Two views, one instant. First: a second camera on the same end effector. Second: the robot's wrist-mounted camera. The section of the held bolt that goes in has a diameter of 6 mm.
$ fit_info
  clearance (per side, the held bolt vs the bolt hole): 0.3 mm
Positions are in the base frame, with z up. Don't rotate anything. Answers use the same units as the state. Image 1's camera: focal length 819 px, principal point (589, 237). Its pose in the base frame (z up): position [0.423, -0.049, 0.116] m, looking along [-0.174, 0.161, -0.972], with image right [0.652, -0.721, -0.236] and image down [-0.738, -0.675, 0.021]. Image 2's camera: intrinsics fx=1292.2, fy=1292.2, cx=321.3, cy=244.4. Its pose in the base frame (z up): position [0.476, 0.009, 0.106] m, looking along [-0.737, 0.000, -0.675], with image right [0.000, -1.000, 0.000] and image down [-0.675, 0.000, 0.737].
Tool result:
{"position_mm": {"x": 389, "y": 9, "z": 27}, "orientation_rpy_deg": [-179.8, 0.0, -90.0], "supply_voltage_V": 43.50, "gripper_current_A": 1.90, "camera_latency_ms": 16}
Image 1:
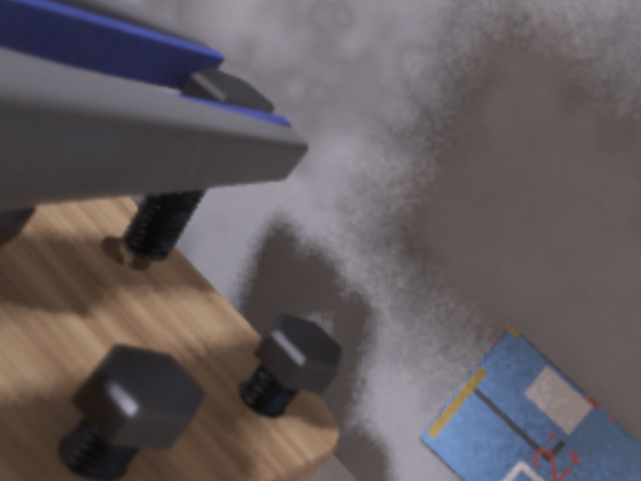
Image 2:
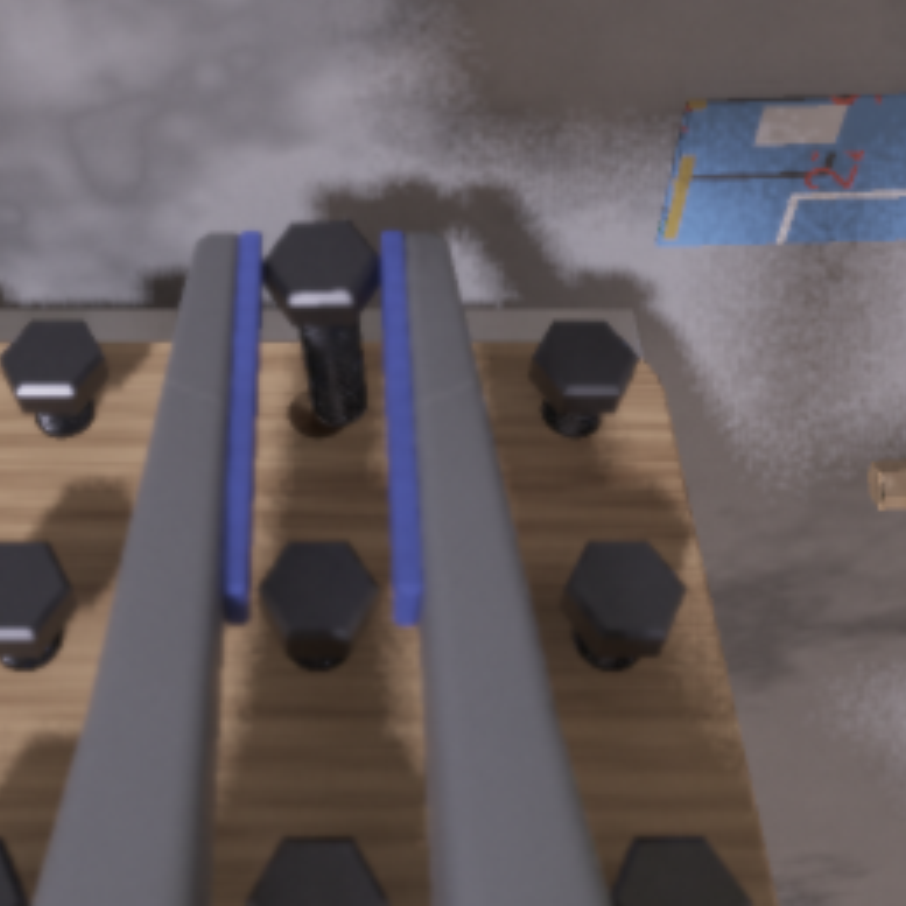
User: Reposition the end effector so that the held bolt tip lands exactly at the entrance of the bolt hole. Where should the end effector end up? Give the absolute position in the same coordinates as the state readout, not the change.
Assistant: {"x": 386, "y": 11, "z": 26}
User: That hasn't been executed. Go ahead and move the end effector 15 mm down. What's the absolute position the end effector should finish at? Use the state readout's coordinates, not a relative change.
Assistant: {"x": 389, "y": 9, "z": 12}
